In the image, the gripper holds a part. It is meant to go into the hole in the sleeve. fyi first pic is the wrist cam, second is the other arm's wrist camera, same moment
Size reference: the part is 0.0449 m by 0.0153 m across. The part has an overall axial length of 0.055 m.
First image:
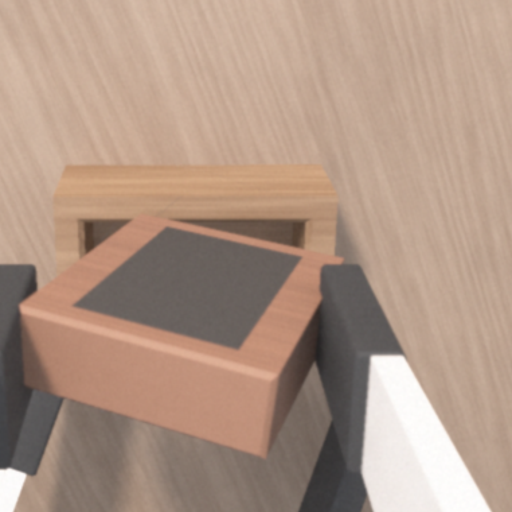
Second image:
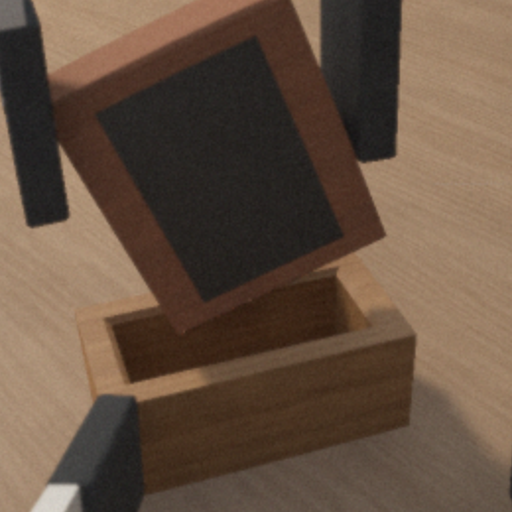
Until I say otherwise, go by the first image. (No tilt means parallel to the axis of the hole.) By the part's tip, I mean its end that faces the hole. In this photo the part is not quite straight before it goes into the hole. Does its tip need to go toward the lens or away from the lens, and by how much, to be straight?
Toward the lens, 4°
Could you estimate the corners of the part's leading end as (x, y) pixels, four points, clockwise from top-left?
[146, 216], [340, 259], [329, 318], [141, 272]
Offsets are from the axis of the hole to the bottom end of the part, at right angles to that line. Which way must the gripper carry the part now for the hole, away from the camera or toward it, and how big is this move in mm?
Away from the camera, 2.5 mm.
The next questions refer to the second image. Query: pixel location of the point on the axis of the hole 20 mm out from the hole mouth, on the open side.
[234, 236]
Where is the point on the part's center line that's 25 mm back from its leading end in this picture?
[225, 169]
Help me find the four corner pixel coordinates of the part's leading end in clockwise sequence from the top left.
[173, 294], [361, 204], [382, 238], [183, 333]
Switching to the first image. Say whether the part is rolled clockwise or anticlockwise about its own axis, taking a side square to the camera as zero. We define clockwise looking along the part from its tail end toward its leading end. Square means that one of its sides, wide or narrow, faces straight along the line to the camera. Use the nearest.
Anticlockwise
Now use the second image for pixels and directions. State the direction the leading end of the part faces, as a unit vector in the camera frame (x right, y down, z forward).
[0.35, 0.66, 0.67]
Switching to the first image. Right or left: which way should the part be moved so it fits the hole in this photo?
left
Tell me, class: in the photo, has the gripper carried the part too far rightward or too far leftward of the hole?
It has carried it too far rightward.
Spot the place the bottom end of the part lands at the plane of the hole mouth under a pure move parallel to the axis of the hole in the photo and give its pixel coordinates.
[233, 251]
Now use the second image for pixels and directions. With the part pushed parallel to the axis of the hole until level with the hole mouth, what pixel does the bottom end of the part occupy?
[275, 302]
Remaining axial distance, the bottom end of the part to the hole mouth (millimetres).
8.8 mm
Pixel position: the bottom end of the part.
[274, 267]
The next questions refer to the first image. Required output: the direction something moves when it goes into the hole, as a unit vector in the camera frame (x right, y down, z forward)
[0.03, -0.34, 0.94]
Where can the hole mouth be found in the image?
[194, 265]
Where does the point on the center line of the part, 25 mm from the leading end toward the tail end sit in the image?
[197, 310]
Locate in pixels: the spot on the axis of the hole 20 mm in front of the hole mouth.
[196, 303]
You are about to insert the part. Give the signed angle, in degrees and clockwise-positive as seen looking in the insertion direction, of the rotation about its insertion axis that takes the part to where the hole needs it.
-6°
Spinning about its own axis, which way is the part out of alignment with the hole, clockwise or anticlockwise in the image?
It's out clockwise.
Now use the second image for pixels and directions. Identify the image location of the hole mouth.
[239, 321]
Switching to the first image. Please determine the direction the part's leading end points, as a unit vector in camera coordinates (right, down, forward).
[0.38, -0.30, 0.88]
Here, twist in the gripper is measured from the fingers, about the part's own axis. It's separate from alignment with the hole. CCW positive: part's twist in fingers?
-6°
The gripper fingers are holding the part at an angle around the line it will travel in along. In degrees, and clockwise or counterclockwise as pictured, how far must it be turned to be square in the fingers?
6 degrees, counterclockwise
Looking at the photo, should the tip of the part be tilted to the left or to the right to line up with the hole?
To the left.
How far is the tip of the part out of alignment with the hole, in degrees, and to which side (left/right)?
20 degrees, right
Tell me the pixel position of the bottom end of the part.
[235, 266]
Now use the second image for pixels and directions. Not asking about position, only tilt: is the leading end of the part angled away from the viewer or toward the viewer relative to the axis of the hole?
Away
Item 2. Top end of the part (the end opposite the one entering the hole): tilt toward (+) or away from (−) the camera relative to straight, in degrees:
5°
